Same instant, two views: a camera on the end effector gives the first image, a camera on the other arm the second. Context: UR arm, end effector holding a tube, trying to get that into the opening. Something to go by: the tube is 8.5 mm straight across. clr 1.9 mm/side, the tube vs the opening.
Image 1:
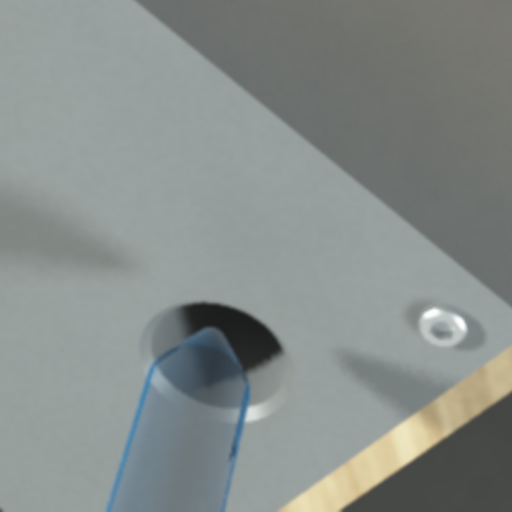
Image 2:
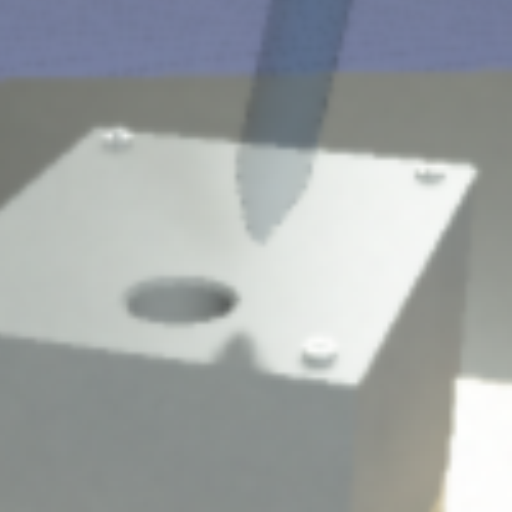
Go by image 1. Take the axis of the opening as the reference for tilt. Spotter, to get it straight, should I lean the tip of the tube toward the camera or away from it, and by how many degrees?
Toward the camera, 11°
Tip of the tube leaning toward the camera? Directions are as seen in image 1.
No
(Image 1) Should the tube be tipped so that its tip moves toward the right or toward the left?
Its tip should move toward the right.
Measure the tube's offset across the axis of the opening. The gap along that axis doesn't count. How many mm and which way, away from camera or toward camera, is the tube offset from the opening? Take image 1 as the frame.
9 mm toward the camera.
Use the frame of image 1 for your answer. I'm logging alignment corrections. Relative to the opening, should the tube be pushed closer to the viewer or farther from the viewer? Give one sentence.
It should be pushed farther from the viewer.
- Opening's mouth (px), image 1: (216, 363)
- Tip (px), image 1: (211, 338)
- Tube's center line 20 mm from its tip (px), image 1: (173, 483)
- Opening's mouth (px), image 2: (179, 299)
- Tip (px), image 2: (257, 238)
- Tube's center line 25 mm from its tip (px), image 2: (304, 28)
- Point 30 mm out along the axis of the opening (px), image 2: (177, 43)
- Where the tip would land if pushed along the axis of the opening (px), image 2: (256, 292)
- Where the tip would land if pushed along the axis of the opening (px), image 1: (230, 286)
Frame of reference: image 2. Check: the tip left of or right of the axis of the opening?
Right
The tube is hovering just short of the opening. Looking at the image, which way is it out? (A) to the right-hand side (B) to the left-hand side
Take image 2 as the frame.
A
